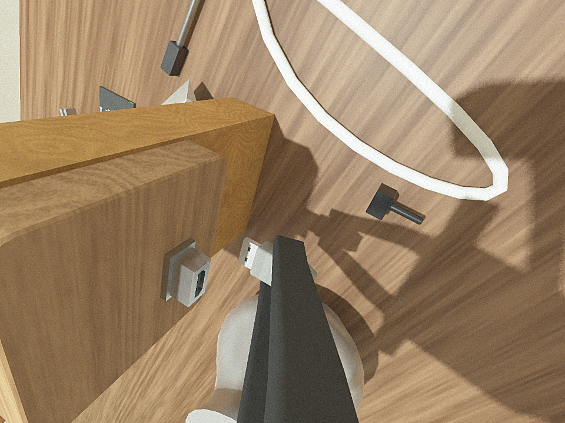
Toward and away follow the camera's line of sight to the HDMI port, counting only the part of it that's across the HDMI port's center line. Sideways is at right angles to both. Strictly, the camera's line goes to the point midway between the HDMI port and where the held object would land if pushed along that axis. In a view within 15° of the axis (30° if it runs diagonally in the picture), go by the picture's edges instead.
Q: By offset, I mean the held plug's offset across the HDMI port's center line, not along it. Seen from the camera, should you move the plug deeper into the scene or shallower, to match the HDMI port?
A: Shallower
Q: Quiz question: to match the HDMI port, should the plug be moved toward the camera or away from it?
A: Toward it
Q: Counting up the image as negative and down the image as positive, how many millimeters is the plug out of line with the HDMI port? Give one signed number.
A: -22.2 mm
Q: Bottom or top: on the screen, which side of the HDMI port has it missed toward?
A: top
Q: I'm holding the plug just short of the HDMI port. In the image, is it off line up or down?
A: up
